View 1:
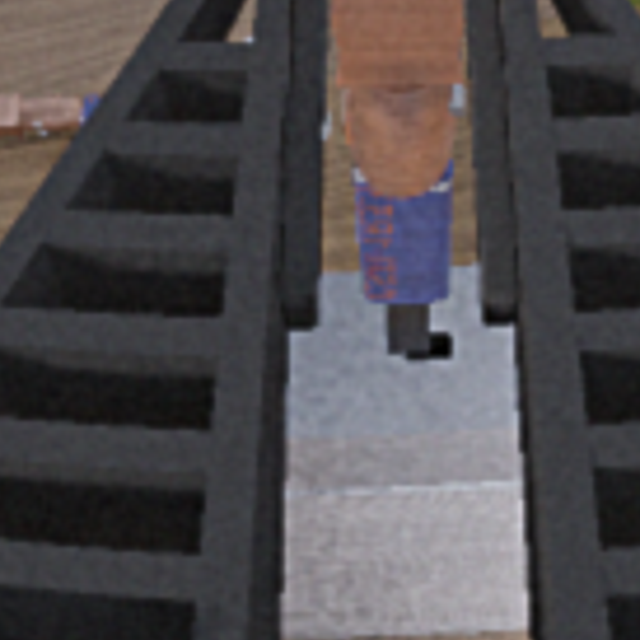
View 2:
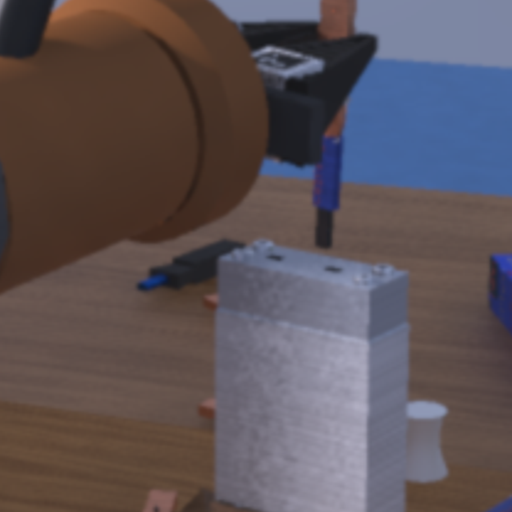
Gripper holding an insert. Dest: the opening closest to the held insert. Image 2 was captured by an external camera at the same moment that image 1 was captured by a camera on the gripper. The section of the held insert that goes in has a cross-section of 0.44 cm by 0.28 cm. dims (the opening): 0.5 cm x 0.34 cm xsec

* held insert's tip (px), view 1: x=408, y=342
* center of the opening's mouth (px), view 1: x=428, y=346
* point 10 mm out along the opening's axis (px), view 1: x=419, y=303
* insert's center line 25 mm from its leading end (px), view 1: x=404, y=227
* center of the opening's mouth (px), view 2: x=333, y=269
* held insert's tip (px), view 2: x=323, y=246
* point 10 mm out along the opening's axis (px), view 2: x=333, y=237
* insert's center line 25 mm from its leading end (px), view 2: x=328, y=166
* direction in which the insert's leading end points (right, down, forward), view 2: [-0.06, 0.92, 0.39]
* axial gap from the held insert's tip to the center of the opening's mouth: 7.6 mm
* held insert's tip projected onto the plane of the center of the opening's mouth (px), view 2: x=322, y=271
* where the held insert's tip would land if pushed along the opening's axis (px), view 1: x=415, y=374
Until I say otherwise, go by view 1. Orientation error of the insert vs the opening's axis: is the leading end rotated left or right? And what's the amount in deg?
5 degrees left
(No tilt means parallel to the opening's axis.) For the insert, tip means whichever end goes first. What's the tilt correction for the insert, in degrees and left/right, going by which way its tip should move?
5° right
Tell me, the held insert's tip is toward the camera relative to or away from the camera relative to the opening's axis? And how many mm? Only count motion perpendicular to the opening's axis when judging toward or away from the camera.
3.2 mm toward
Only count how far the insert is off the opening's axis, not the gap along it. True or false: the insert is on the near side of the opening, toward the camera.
True
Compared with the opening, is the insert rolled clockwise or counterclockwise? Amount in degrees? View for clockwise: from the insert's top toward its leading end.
Can't tell exactly from this view: probably between 16 degrees clockwise and 17 degrees counterclockwise. I'd look again from closer, or from another side.
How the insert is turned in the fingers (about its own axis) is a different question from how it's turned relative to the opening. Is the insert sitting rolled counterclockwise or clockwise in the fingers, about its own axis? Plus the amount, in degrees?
Unclear from this view: probably between 14 degrees clockwise and 19 degrees counterclockwise. I'd look again from closer, or from another side.
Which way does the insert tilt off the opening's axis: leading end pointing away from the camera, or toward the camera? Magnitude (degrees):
3 degrees away
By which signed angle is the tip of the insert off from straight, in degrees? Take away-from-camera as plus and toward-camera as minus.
+3°
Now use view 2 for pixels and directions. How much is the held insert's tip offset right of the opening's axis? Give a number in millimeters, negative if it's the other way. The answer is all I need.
-3.1
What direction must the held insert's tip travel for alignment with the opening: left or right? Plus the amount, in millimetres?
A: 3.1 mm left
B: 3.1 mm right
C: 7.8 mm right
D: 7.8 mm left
B
